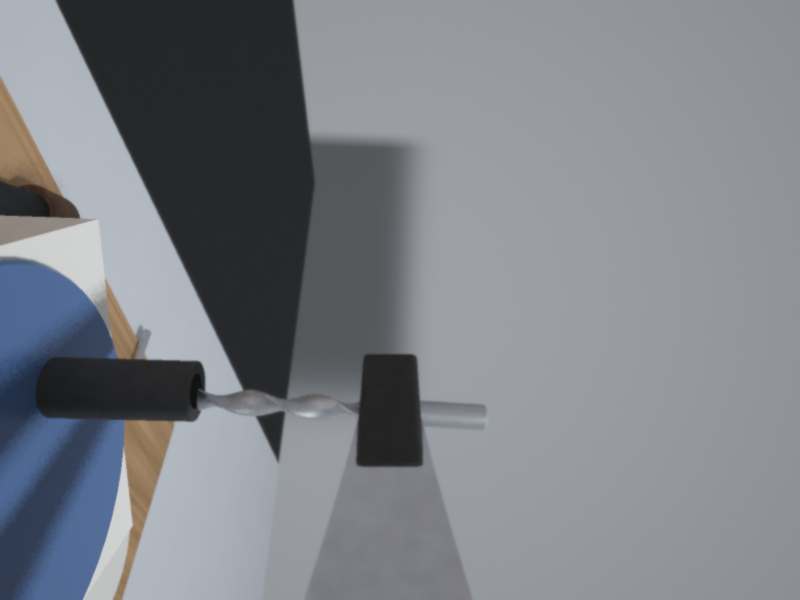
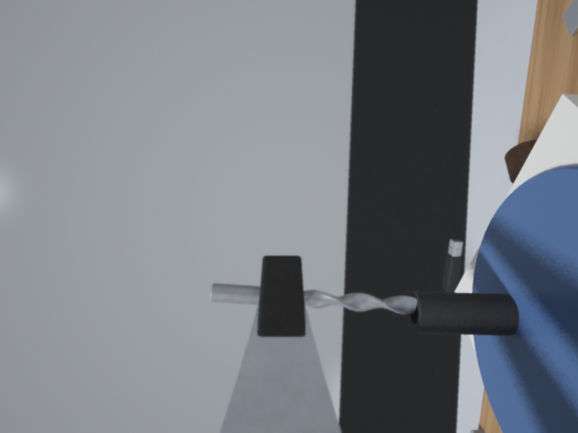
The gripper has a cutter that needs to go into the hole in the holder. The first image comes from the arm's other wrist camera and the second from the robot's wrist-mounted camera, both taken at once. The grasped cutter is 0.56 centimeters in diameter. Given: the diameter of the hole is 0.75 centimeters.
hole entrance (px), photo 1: (195, 391)
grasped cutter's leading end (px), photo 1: (199, 399)
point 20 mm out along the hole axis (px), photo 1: (291, 393)
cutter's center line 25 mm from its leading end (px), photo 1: (317, 407)
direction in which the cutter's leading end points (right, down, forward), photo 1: [-1.00, -0.07, -0.06]
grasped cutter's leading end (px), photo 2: (414, 305)
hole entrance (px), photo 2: (413, 312)
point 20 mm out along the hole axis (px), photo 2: (349, 310)
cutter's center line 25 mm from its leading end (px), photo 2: (333, 300)
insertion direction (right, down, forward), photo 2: [1.00, 0.03, 0.03]
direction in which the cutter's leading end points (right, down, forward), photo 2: [1.00, 0.08, 0.05]
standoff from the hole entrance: 0 mm
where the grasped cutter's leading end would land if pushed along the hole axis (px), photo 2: (415, 305)
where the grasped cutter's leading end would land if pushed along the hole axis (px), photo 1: (197, 399)
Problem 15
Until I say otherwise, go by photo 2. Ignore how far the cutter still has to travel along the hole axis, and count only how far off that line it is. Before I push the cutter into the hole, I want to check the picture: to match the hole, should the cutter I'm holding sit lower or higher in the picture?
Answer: lower
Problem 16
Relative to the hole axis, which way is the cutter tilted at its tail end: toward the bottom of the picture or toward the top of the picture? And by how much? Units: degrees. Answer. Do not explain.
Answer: up, 2 degrees
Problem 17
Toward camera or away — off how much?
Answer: 2 mm toward the camera.
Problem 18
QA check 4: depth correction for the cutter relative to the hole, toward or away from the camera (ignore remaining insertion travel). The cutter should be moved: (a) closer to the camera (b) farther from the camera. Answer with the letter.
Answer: b
